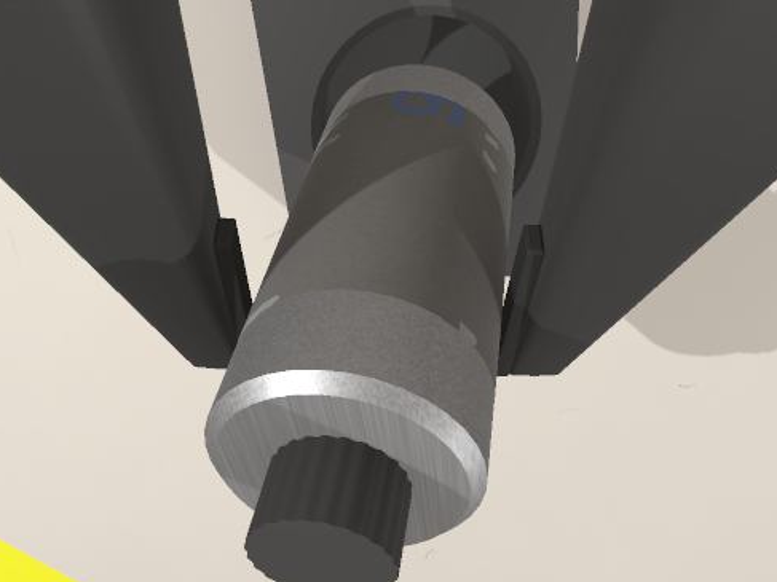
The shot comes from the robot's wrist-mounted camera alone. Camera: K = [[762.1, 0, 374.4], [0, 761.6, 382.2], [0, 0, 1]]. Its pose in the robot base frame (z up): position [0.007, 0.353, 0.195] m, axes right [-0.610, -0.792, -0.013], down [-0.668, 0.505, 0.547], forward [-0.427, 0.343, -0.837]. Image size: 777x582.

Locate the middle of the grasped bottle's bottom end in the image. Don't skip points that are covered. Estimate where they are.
(419, 152)
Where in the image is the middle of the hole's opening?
(425, 132)
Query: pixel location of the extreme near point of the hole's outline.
(410, 18)
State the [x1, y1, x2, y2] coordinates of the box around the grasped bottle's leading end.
[336, 70, 504, 222]
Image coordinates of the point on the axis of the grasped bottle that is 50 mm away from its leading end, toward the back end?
(377, 326)
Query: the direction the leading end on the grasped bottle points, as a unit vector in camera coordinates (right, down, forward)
[0.17, -0.74, 0.66]
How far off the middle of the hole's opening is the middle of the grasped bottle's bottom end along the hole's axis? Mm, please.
14 mm
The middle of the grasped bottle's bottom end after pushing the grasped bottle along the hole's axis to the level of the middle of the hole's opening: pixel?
(416, 133)
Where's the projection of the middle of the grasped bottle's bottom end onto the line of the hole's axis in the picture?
(428, 151)
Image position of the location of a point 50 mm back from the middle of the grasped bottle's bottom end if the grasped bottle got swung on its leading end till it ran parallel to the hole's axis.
(431, 255)
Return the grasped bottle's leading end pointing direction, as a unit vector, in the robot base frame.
[0.11, -0.28, -0.95]
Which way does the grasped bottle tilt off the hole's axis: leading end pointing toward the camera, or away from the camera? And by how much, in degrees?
toward, 13.3°
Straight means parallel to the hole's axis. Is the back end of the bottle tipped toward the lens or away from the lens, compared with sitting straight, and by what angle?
Away from the lens, 13.3°
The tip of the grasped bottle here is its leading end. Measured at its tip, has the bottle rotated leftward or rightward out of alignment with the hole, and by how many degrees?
Rightward, 11.3°
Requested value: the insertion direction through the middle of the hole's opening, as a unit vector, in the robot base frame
[0.00, 0.00, -1.00]
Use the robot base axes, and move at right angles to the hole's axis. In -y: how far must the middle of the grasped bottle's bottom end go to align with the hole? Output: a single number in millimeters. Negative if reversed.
2
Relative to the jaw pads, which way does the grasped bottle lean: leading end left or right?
right
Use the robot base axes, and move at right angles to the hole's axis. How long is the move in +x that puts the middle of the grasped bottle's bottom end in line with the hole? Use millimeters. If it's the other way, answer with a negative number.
-1
